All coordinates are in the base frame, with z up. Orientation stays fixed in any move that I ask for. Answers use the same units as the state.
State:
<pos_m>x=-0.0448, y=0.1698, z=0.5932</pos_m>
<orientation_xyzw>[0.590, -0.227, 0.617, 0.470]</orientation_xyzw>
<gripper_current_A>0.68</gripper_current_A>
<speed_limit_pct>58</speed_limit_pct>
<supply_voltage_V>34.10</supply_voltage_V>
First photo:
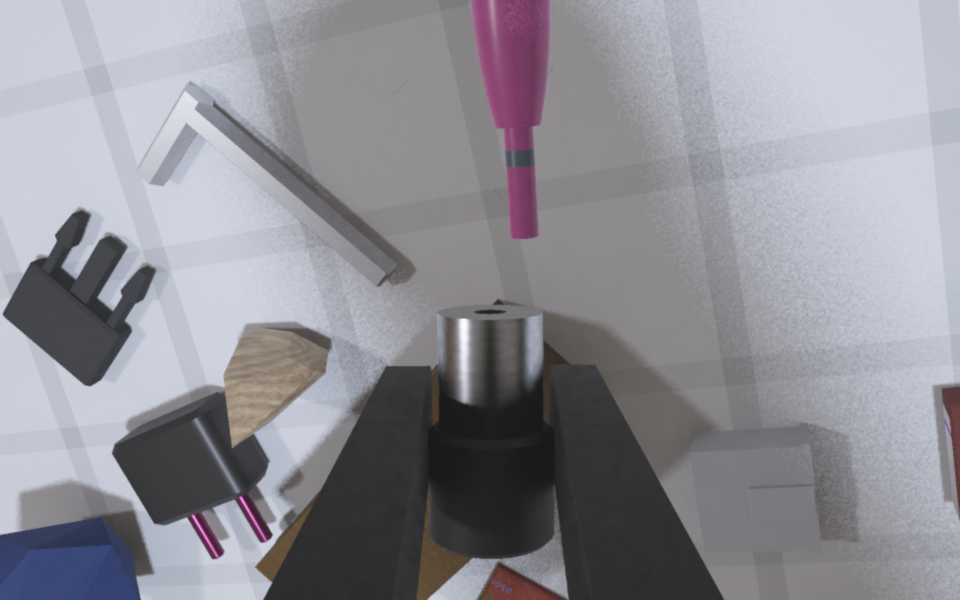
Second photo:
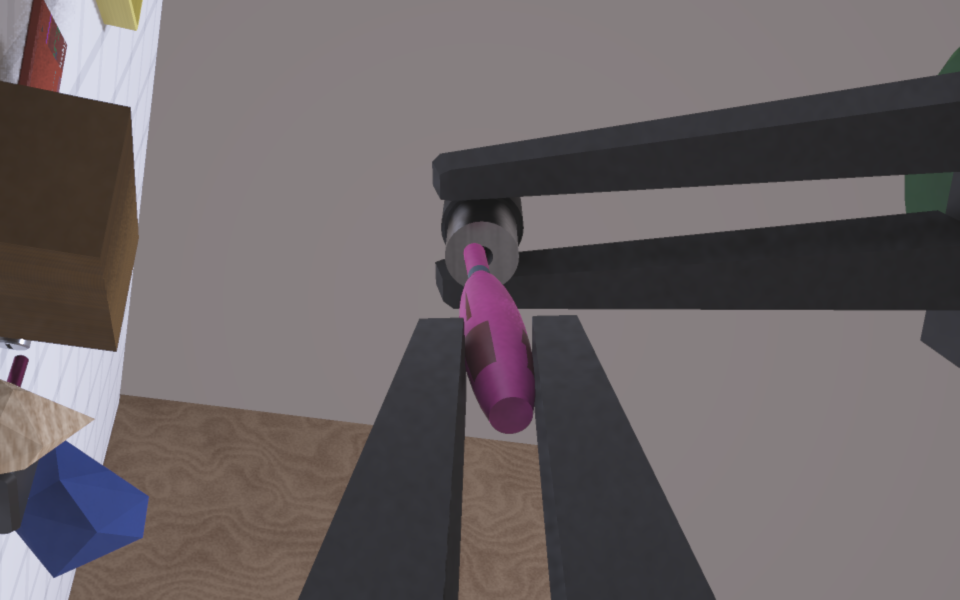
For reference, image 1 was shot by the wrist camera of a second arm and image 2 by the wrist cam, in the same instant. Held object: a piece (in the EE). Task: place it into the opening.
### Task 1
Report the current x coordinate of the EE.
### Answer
-0.0448
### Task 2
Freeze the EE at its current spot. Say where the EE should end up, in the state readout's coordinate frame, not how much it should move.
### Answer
x=-0.0448, y=0.1698, z=0.5932
